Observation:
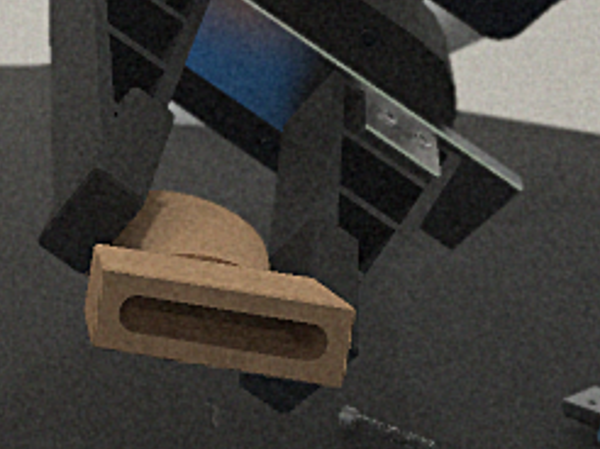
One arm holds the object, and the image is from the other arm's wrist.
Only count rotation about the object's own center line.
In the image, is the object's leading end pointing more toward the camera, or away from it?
toward
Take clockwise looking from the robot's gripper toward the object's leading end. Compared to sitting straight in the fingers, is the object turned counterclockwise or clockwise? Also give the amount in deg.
clockwise, 26 deg
